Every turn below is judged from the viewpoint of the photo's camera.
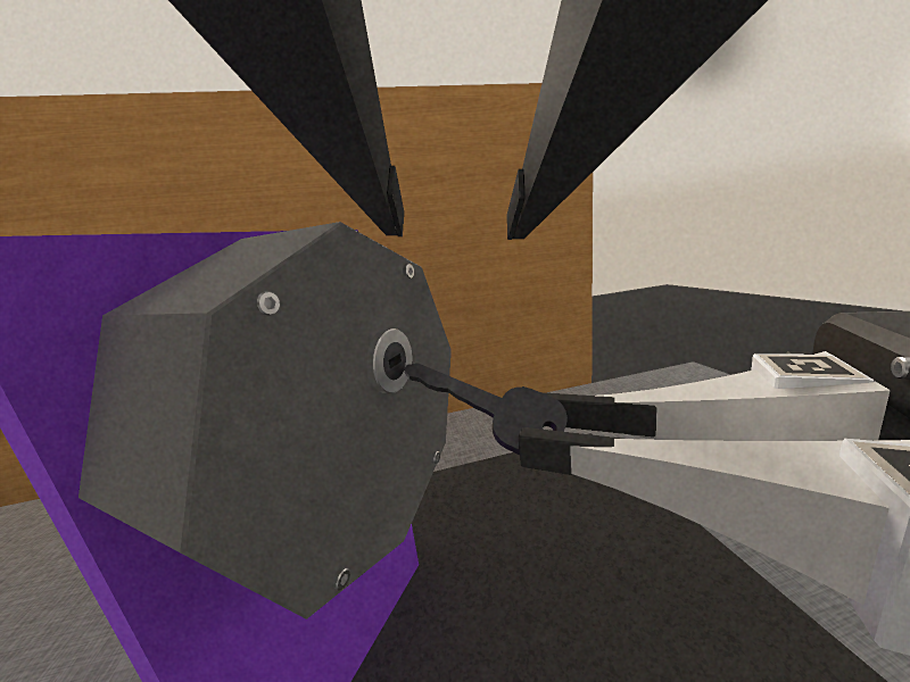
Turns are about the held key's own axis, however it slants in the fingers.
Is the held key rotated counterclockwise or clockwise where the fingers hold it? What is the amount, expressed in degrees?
30° counterclockwise
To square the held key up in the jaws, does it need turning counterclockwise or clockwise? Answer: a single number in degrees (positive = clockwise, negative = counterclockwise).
+30
